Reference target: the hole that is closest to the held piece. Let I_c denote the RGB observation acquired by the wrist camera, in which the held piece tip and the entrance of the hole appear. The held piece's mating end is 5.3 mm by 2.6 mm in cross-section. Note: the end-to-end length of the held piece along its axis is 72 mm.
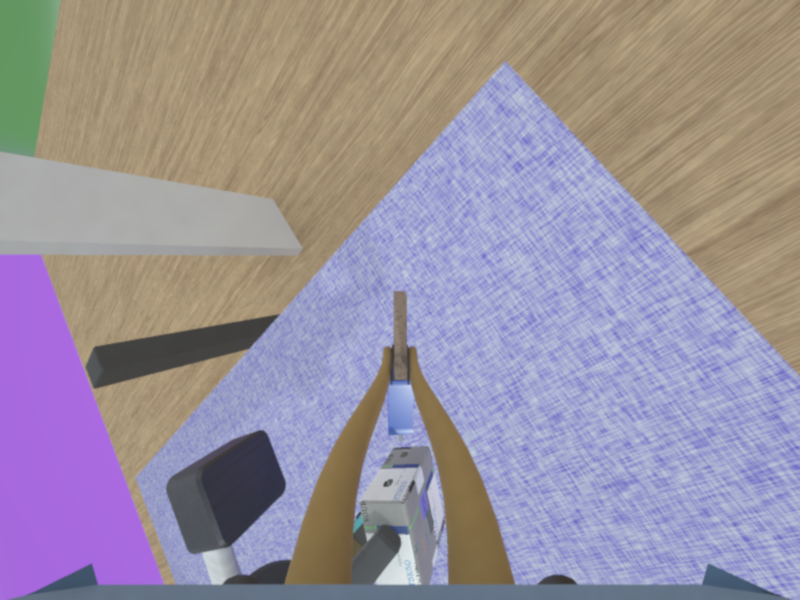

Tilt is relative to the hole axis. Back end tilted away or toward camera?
toward
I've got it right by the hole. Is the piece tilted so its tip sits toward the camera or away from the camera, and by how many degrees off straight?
Tip away from the camera, 14°
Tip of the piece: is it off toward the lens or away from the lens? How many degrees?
Away from the lens, 14°
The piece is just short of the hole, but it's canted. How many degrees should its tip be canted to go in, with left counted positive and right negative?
-10°
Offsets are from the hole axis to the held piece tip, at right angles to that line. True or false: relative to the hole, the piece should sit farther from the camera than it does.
True
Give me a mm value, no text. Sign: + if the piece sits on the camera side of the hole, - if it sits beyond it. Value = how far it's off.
2.2
